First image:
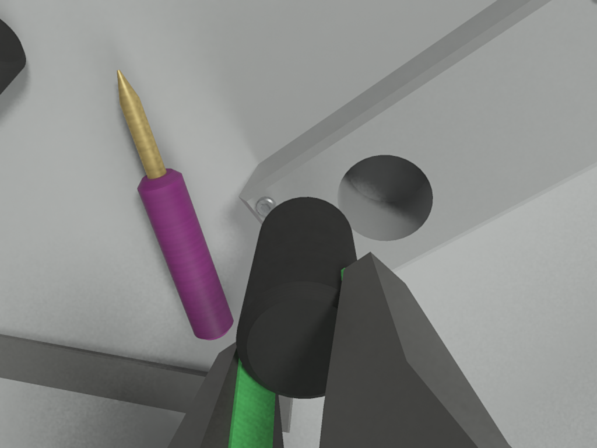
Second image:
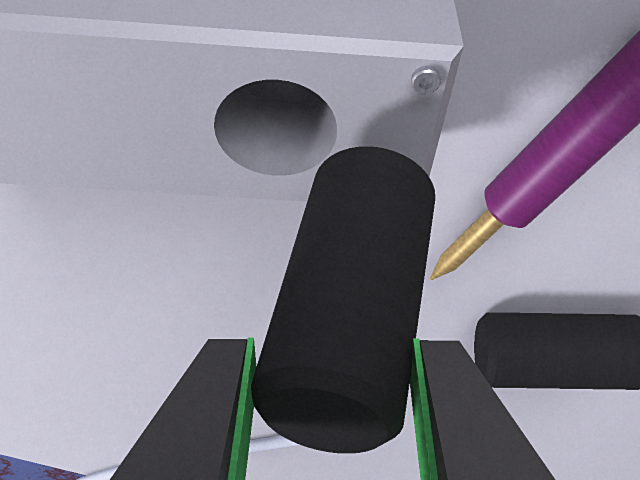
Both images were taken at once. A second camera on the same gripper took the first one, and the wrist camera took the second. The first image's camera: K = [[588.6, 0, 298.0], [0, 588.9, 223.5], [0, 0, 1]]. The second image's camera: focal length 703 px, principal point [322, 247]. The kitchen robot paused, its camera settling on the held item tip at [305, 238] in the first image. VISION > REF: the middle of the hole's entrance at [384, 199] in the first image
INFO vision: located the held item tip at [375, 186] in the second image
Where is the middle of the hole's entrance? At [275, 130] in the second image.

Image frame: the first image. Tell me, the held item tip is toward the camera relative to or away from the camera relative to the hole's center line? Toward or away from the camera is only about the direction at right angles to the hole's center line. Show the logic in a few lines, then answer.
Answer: The first image: tip at [305, 238], hole at [384, 199]
The second image: tip at [375, 186], hole at [275, 130]
Let g be the gap along the axis, d the offset away from the first image's camera, and s the offset to the right in the first image
s ≈ -16.1 mm
In the first image it looks 10.8 mm out along the axis: 0.42 g + 0.9 d + 0.12 s = 10.8
In the second image it looks 8.2 mm out along the axis: 0.64 g - 0.55 d - 0.53 s = 8.2
Solving: g = 8.3 mm, d = 10.3 mm
=> Away
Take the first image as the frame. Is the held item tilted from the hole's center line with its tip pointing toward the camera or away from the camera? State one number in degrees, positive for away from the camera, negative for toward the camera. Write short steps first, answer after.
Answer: If it were straight, the held item would be seen about 30° from end-on
It's seen about 22° from end-on
Its tail end leans 30 - 22 = 8° toward the camera, so its tip points away from the camera
=> 8
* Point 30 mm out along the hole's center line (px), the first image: [378, 264]
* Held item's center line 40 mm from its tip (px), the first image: [303, 324]
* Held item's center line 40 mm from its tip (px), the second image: [333, 375]
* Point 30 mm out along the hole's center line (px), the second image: [265, 256]
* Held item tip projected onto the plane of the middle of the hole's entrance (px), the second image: [373, 155]
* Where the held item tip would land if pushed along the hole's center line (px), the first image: [311, 222]
